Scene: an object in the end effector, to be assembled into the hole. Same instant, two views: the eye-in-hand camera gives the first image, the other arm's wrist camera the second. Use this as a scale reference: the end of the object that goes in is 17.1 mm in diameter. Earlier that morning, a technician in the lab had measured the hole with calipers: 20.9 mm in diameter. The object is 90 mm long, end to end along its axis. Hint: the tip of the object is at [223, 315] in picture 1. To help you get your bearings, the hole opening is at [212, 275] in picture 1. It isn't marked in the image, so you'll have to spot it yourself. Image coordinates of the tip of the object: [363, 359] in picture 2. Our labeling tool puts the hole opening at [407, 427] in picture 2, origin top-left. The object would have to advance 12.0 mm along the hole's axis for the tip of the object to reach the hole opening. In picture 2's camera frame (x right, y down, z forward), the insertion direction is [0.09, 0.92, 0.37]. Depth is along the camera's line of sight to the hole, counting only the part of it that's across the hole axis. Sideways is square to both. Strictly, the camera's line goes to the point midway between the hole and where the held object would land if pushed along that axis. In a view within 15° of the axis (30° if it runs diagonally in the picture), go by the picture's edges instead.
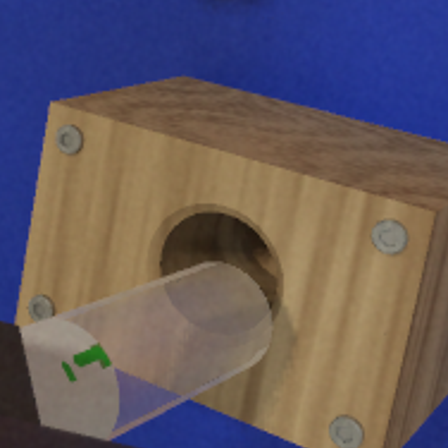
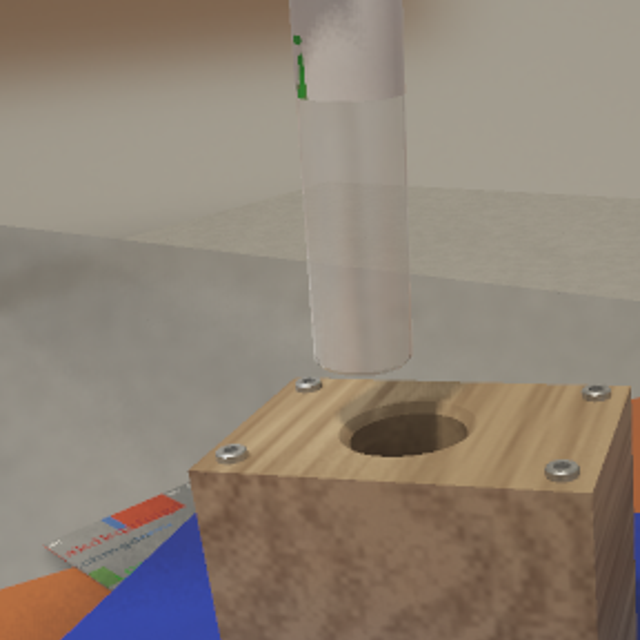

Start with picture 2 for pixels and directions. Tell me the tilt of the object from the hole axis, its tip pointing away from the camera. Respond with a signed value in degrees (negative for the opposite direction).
2
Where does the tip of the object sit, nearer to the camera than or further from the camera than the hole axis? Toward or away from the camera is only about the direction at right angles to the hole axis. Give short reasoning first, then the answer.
Picture 2: tip at [363, 359], hole at [407, 427]
Picture 1: tip at [223, 315], hole at [212, 275]
Let g be the gap along the axis, d the offset away from picture 2's camera, and s the offset to the right in picture 2
s ≈ -6.3 mm
In picture 2 it looks 12.6 mm out along the axis: 0.92 g + 0.39 d + 0.01 s = 12.6
In picture 1 it looks 6.1 mm across the axis (down is positive): 0.93 d - 0.37 s = 6.1
Solving: g = 12.0 mm, d = 4.1 mm
Answer: further
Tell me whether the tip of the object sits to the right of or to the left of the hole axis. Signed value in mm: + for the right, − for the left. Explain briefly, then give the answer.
Tip at [363, 359], hole at [407, 427]
Gap along the axis ≈ 12.0 mm
Pushed straight in, it lands at [371, 422]
Its miss has a component of 35.7 px to the left
Scale that way ≈ 5.66 px/mm
Offset = 35.7 / 5.66 = 6.3 mm
Answer: -6.3
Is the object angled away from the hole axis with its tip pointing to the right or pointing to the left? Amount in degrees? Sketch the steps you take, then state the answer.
Tip at [363, 359]
50 mm back along its center line: [348, 58]
If it were straight, that would be at [327, 58]
The difference has a component of 21.3 px to the right
At about 6.42 px/mm, that's 21.3 / 6.42 = 3.3 mm
Its rear end leans asin(3.3 / 50) = 4° that way, so its tip points to the left
Answer: left, 4 deg
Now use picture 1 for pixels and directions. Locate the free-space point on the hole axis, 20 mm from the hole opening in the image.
[160, 303]
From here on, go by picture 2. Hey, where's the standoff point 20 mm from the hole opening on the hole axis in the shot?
[396, 318]
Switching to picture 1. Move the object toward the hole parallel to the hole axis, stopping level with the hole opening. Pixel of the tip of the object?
[252, 298]
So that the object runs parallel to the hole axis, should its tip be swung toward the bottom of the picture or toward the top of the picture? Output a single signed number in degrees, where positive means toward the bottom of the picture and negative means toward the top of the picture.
-4
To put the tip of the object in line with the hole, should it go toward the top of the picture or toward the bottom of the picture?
up
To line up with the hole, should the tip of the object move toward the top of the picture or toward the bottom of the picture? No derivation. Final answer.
up
